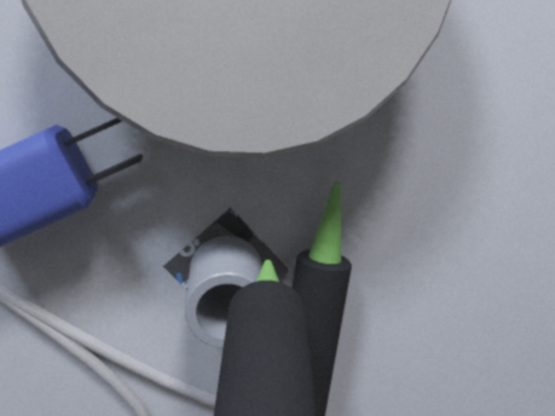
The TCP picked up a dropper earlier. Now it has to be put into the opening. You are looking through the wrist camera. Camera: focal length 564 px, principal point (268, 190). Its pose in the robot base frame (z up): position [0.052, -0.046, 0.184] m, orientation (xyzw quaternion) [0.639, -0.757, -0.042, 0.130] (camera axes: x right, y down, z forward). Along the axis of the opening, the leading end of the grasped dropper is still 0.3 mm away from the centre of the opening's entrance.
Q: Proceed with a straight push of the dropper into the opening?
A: Not yet. Swing the dropper's tail end 5 deg right and 2 deg towards the camera, pivoting on its tip. Move the dropper 13.1 mm left and 14.1 mm away from the camera. Then slide it straight in.

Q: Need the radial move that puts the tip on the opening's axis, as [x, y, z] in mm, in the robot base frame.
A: [-13.2, 13.9, -1.6]

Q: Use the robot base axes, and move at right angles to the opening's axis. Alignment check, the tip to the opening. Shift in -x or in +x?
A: -x

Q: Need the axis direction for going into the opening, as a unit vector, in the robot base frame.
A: [0.04, -0.07, -1.00]

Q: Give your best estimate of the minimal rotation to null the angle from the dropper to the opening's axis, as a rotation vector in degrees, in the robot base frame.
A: [5, 2, 0]
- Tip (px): (267, 263)
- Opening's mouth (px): (227, 311)
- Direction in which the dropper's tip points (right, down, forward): [0.01, -0.33, 0.94]
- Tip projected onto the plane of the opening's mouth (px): (267, 263)
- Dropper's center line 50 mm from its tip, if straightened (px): (287, 364)
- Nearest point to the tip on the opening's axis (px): (227, 312)
